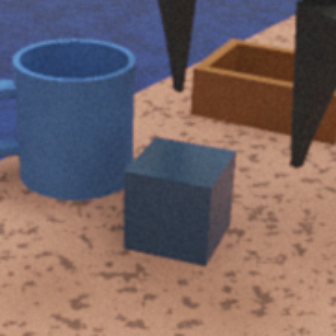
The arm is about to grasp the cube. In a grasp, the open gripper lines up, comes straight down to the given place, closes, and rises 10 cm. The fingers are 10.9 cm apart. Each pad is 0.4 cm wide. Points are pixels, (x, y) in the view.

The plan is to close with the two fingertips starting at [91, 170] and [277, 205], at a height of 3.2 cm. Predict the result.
It's held firmly, and lifts cleanly.
